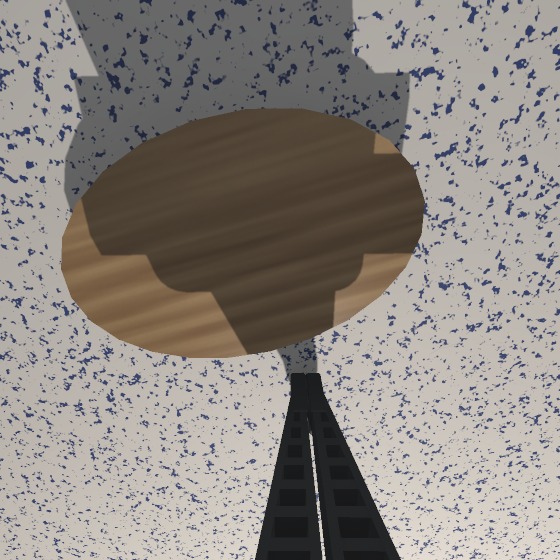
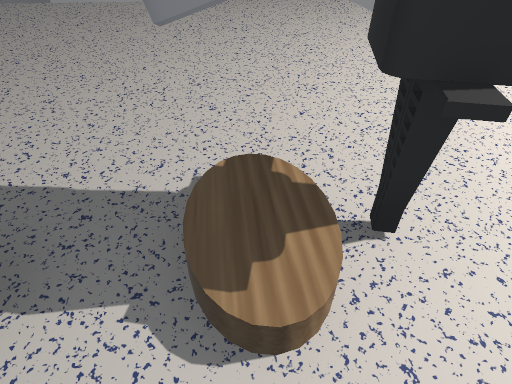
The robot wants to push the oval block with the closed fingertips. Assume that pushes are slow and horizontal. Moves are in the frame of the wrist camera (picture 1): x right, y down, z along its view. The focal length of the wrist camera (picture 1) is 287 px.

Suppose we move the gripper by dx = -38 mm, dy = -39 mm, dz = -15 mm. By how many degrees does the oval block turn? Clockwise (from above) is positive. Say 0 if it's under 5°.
21

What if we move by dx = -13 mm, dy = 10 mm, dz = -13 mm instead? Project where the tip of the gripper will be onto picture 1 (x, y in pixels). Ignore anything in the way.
[277, 419]
